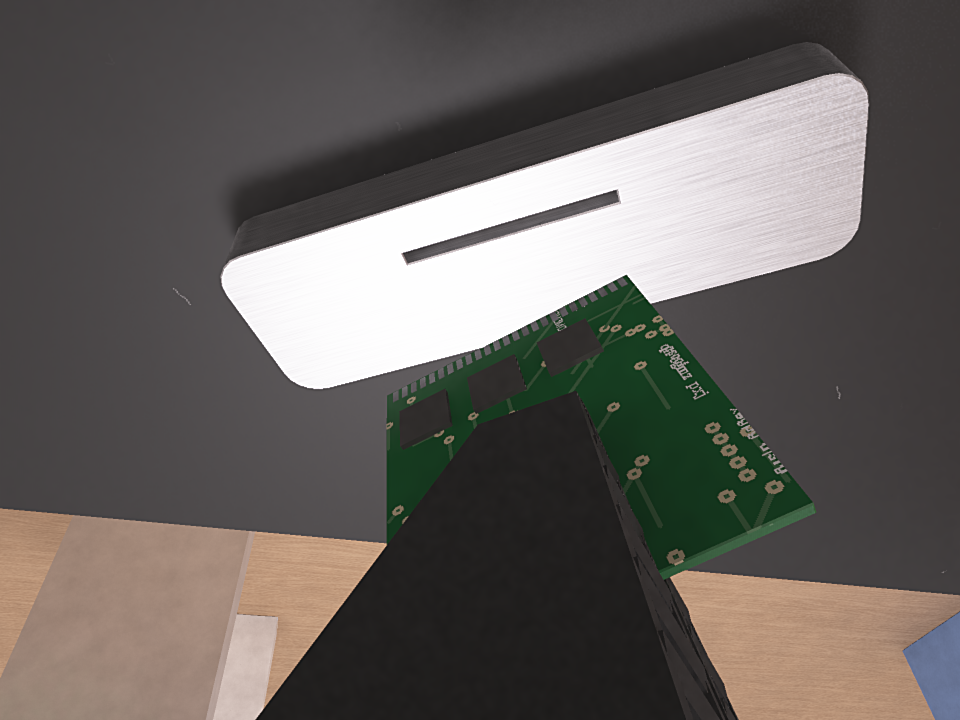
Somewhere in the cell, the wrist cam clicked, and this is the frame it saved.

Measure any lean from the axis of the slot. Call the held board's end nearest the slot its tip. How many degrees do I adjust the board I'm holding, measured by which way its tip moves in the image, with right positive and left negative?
6°
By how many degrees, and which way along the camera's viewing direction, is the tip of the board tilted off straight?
15° away from the camera
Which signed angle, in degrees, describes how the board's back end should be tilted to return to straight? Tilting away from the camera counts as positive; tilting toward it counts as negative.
+15°
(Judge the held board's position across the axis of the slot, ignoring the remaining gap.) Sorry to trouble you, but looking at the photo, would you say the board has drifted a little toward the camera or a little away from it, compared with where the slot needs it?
toward
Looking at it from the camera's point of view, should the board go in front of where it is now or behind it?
behind
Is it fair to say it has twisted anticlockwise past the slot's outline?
Yes
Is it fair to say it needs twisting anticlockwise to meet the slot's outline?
No
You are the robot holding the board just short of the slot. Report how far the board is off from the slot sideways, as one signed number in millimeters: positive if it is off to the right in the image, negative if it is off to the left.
-3 mm
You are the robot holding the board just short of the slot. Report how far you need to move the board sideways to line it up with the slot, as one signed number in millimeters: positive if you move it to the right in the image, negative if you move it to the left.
+3 mm
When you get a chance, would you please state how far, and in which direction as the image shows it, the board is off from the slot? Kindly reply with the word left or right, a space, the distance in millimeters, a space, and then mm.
left 3 mm
